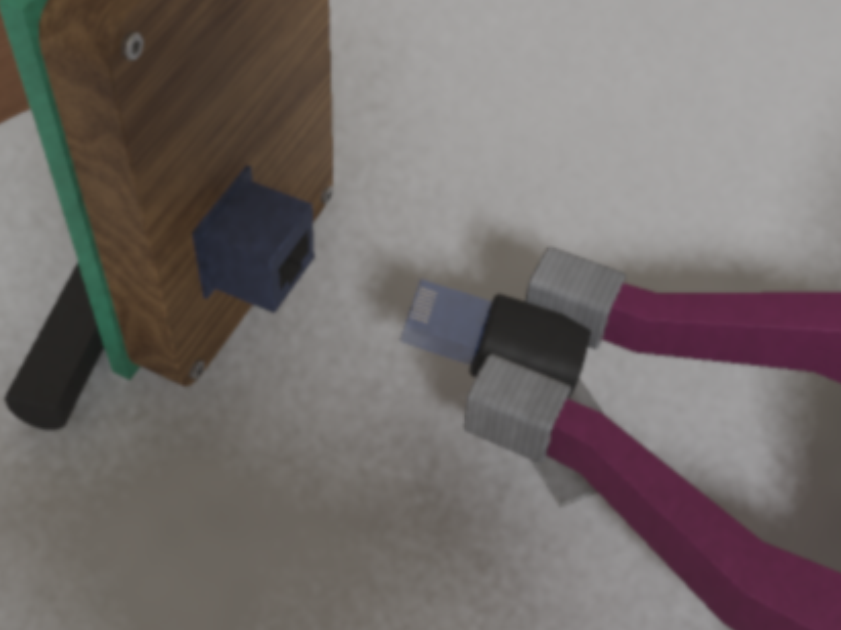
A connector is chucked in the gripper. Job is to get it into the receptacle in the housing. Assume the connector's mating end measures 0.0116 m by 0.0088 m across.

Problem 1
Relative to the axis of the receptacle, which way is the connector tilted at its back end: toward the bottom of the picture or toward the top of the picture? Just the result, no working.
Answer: up

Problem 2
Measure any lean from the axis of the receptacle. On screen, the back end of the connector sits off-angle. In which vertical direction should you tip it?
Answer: Down

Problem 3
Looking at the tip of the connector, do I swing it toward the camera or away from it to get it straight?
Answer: Away

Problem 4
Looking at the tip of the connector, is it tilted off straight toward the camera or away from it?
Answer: Toward

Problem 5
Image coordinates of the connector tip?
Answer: [409, 310]

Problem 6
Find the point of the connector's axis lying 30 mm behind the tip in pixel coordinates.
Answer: [555, 357]

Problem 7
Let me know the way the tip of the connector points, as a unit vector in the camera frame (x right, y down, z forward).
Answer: [-0.94, -0.32, 0.12]

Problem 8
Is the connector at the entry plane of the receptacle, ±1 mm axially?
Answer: no

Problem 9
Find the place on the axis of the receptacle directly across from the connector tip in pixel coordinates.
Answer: [410, 306]

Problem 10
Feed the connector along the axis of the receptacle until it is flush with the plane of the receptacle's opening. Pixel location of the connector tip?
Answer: [294, 263]
